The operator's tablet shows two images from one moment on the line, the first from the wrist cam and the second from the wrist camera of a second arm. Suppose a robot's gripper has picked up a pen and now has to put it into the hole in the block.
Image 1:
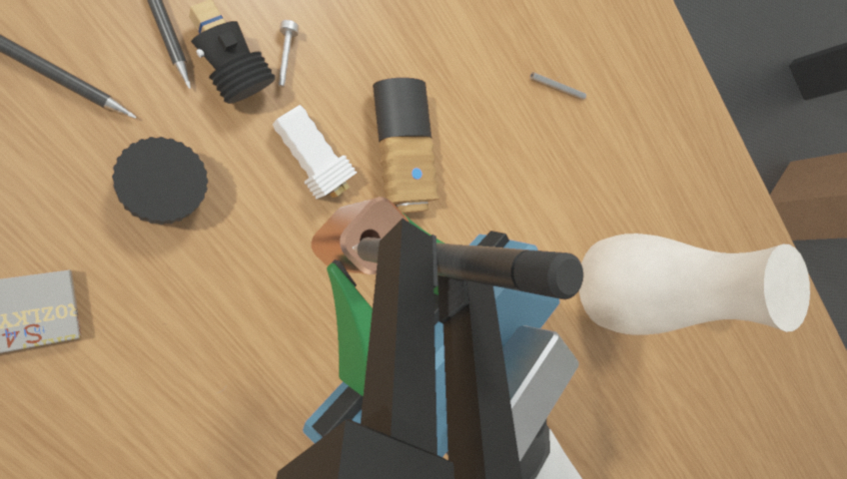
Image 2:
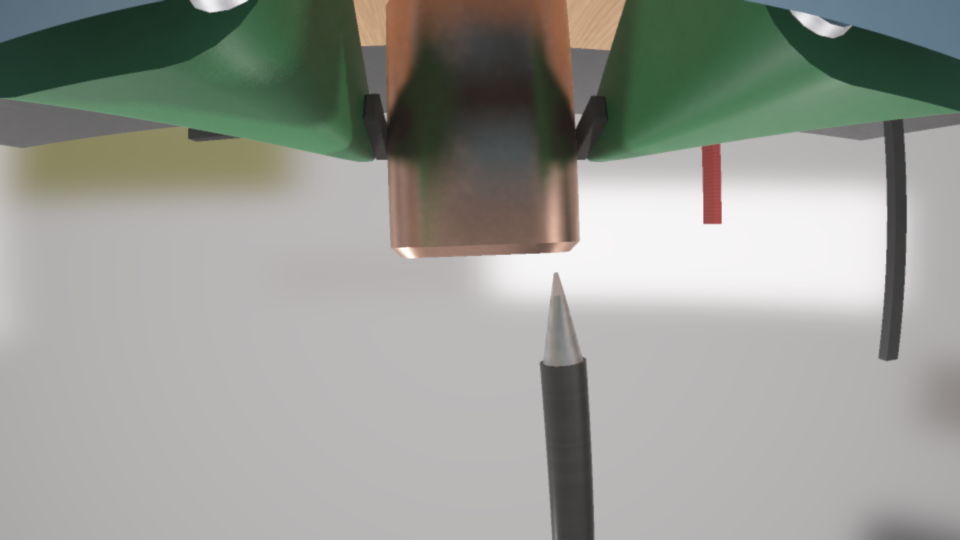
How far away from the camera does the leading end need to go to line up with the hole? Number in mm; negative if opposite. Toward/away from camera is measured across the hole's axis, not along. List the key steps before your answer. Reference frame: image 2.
Image 2: leading end at [555, 272], hole at [509, 251]
Image 1: leading end at [353, 247], hole at [370, 240]
Let g be the gap along the axis, d the offset away from image 2's camera, and s the offset to the right in image 2
s ≈ 7.6 mm
In image 2 it looks 3.7 mm out along the axis: 1.0 g - 0.04 d = 3.7
In image 1 it looks 2.2 mm across the axis (down is positive): -0.7 d + 0.71 s = 2.2
Solving: g = 3.9 mm, d = 4.6 mm
=> -4.6
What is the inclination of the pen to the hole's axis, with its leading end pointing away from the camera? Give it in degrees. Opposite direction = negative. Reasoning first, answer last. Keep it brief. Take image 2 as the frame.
Leading end at [555, 272]
30 mm back along its center line: [568, 439]
If it were straight, that would be at [557, 439]
The difference has a component of 1.1 px toward the camera
At about 2.1 px/mm, that's 1.1 / 2.1 = 0.5 mm
Its tail end leans asin(0.5 / 30) = 1° that way, so its leading end points away from the camera
=> 1
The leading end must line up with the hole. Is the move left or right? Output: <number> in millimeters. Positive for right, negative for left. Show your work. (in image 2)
Leading end at [555, 272], hole at [509, 251]
Gap along the axis ≈ 3.9 mm
Pushed straight in, it lands at [555, 249]
Its miss has a component of 45.9 px right
Scale that way ≈ 6.07 px/mm
Offset = 45.9 / 6.07 = 7.6 mm
=> -7.6
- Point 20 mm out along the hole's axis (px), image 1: [392, 238]
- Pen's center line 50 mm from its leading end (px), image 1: [411, 255]
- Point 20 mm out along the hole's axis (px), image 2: [512, 372]
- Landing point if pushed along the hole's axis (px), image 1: [349, 247]
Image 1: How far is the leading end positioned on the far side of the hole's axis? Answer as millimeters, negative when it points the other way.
-8.5
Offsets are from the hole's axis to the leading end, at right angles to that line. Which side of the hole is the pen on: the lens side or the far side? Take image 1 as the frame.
the lens side
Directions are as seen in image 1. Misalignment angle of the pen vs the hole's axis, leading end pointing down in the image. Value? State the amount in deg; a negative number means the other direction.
-3
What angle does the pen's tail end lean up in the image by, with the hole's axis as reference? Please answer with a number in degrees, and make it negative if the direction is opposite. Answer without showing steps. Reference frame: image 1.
-3
